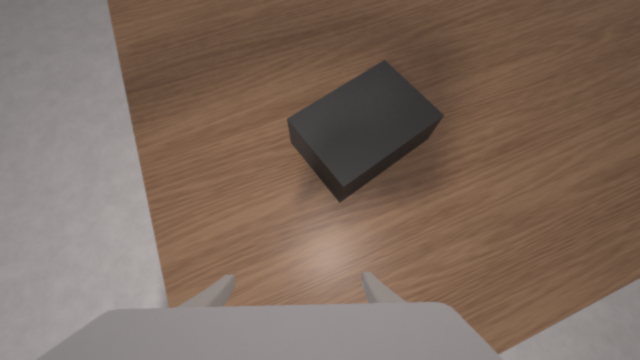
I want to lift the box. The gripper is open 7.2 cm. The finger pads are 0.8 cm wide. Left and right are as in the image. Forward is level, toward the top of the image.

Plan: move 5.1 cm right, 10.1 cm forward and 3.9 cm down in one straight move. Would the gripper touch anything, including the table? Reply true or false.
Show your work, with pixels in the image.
Path of the gripper's tip: [298, 279] to [366, 154]
Height above the table: 9.5 cm to 5.6 cm
Nothing is in the way.
Answer: false

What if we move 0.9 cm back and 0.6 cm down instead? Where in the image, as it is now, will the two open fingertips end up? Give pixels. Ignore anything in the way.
[235, 299] and [359, 296]

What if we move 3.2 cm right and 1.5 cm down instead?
[292, 282] and [408, 280]
